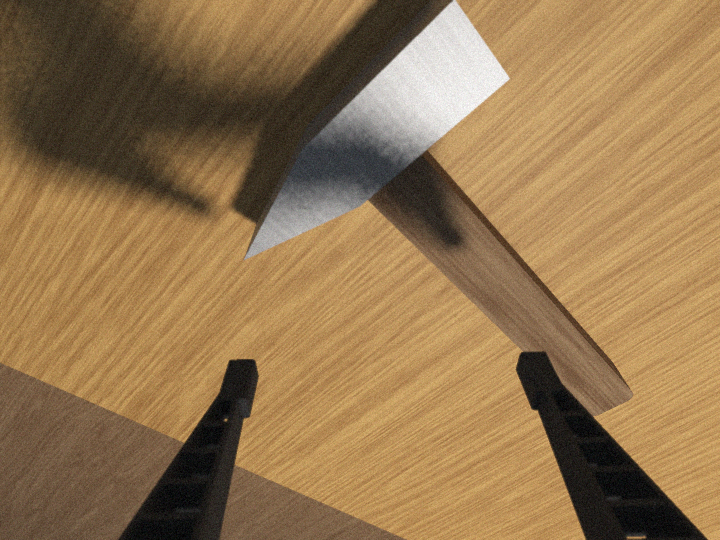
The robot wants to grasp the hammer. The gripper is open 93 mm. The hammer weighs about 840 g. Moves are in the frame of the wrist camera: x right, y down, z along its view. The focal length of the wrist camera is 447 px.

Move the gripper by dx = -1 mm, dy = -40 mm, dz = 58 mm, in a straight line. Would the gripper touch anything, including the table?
Yes.
